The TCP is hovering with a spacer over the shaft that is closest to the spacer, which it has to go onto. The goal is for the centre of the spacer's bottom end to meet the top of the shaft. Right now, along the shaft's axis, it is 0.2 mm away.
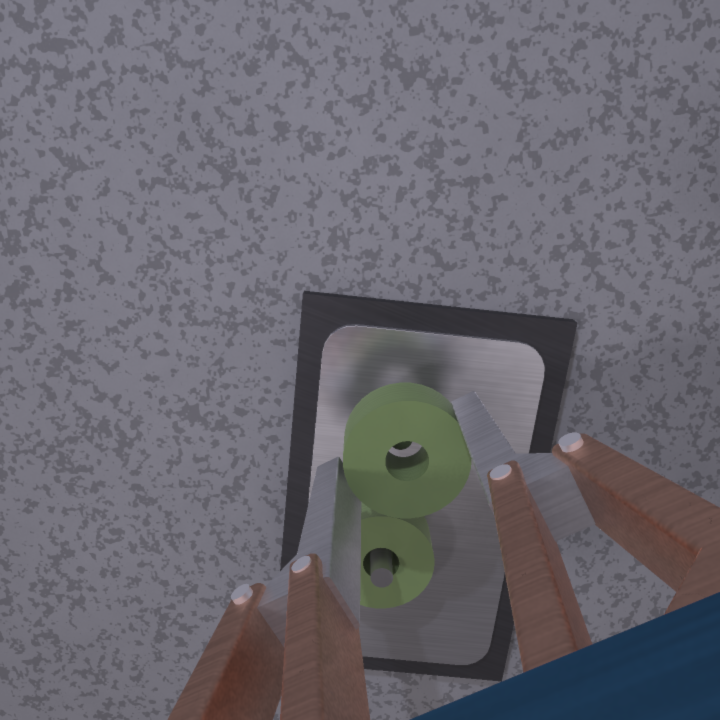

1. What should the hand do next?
It's lined up and straight, so slide it straight on.
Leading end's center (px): (403, 438)
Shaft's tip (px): (400, 438)
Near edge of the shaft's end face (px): (399, 427)
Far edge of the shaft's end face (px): (402, 449)
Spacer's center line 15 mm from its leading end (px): (406, 460)
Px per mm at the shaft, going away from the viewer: 3.0
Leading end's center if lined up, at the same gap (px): (400, 439)
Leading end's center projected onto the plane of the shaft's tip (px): (403, 438)
